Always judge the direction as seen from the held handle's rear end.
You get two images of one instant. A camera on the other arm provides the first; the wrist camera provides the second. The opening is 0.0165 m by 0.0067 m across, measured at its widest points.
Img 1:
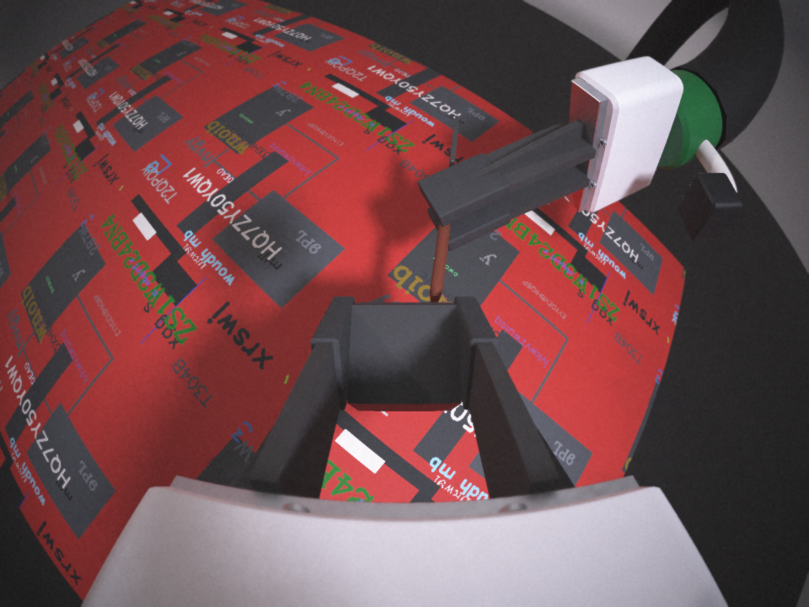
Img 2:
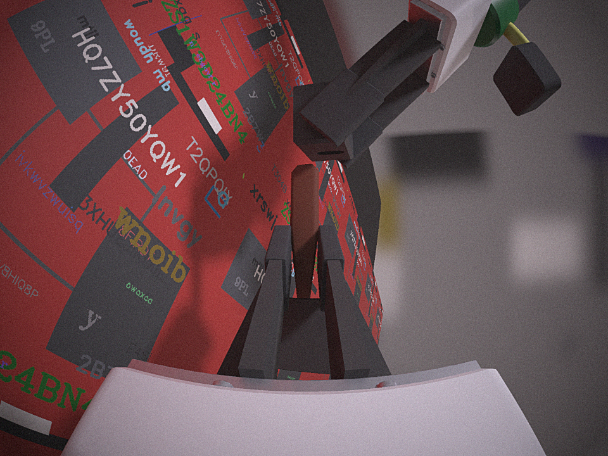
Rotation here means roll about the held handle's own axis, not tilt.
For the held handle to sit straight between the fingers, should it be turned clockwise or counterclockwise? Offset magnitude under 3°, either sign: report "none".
Clockwise
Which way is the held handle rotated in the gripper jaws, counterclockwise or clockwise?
Counterclockwise
